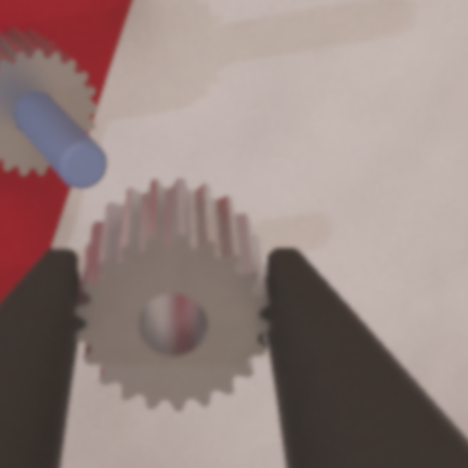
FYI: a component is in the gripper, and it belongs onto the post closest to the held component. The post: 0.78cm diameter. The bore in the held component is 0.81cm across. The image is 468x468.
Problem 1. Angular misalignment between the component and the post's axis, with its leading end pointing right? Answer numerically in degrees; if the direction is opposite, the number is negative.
20

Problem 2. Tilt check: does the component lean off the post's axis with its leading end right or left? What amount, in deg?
20° right

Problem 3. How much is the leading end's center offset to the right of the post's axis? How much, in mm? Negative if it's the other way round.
-0.5

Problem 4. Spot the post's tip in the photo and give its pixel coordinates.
(85, 166)

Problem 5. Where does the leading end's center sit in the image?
(172, 260)

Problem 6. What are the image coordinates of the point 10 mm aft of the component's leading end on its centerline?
(173, 292)

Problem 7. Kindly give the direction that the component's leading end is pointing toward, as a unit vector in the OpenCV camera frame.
[0.00, -0.39, 0.92]

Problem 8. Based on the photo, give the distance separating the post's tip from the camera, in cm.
21.3 cm

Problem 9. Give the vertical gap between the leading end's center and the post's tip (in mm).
41.6

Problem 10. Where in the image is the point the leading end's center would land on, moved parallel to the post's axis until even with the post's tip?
(82, 163)

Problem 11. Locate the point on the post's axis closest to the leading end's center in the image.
(176, 264)

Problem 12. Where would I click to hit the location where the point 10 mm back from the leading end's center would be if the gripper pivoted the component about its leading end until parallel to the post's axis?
(200, 290)

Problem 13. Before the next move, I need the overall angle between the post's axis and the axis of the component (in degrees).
20
